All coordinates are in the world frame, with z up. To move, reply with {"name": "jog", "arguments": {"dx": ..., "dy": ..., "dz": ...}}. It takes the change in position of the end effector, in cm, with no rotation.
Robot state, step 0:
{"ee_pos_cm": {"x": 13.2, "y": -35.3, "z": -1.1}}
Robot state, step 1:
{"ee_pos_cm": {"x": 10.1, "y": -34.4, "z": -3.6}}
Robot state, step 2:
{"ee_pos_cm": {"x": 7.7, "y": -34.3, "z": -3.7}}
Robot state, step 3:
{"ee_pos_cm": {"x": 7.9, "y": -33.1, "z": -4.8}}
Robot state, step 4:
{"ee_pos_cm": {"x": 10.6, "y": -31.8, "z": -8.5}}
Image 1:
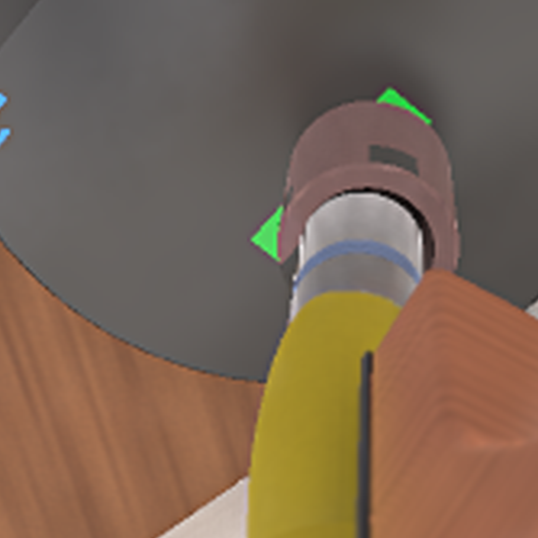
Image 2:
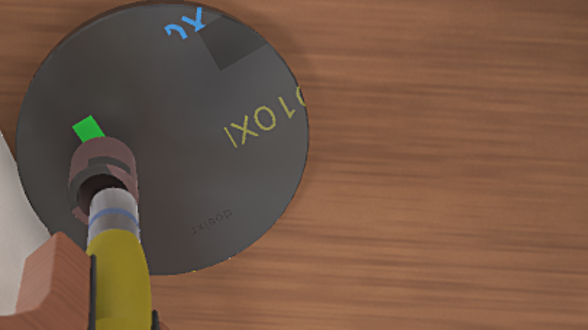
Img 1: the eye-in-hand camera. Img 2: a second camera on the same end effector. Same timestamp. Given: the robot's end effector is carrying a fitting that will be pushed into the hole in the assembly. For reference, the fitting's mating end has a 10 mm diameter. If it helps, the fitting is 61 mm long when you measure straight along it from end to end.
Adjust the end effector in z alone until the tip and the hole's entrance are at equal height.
{"name": "jog", "arguments": {"dx": 0.0, "dy": 0.0, "dz": -0.4}}
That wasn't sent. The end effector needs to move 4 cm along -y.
{"name": "jog", "arguments": {"dx": 0.0, "dy": -4.0, "dz": 0.0}}
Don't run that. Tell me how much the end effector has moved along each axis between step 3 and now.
{"x": 2.7, "y": 1.3, "z": -3.7}
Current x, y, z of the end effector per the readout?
{"x": 10.6, "y": -31.8, "z": -8.5}
